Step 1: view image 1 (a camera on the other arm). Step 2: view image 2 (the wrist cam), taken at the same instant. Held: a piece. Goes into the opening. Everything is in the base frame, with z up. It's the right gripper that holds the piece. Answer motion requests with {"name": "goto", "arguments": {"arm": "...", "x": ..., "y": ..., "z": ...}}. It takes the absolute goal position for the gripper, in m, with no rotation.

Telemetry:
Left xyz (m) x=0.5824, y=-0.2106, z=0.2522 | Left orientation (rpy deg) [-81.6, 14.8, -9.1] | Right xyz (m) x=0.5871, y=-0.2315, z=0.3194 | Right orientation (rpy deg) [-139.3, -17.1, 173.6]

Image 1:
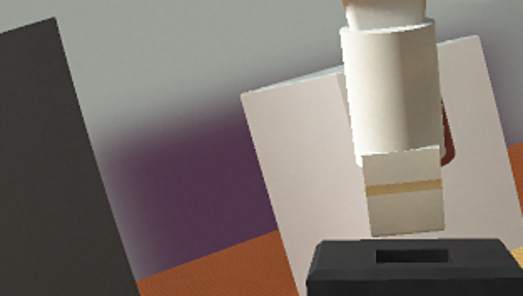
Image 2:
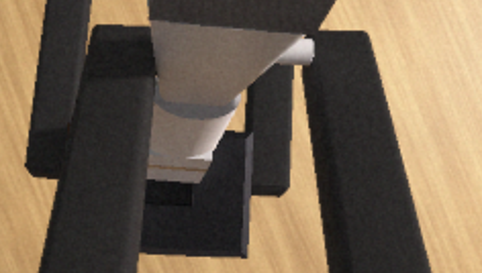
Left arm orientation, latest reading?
[-81.6, 14.8, -9.1]

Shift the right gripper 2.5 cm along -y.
{"name": "goto", "arguments": {"arm": "right", "x": 0.5871, "y": -0.2565, "z": 0.3194}}
